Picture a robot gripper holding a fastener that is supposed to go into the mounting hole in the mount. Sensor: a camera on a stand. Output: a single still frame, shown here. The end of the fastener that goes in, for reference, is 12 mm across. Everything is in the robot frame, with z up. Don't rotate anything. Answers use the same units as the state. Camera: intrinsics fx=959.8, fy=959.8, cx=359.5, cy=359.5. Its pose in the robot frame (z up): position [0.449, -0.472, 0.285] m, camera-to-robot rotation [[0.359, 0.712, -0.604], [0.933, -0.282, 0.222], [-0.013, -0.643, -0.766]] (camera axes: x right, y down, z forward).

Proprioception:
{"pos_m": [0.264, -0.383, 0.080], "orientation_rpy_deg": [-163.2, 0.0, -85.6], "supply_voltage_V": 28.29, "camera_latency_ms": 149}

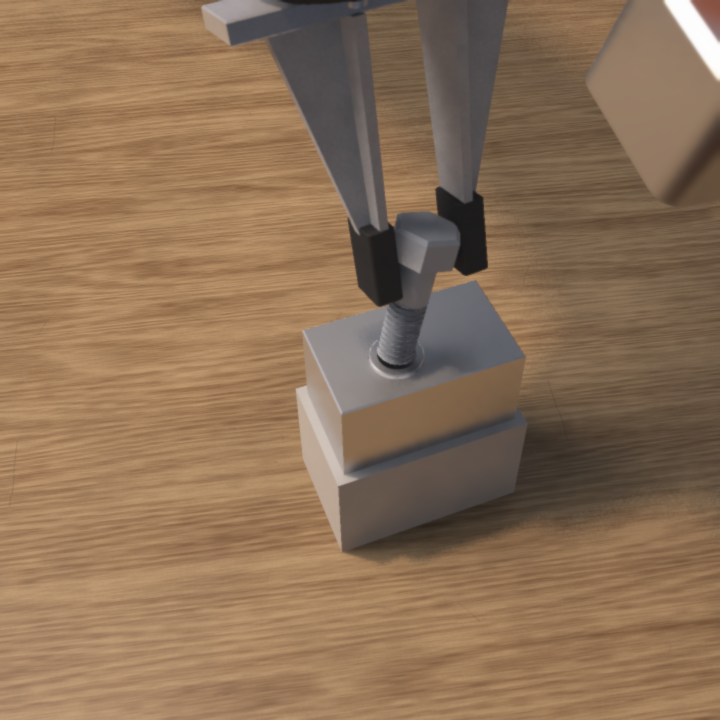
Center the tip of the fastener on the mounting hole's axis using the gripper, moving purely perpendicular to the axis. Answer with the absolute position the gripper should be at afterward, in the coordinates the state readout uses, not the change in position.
[0.263, -0.382, 0.080]
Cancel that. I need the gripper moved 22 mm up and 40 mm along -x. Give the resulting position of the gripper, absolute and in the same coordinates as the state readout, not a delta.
[0.224, -0.383, 0.102]
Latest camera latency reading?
149 ms
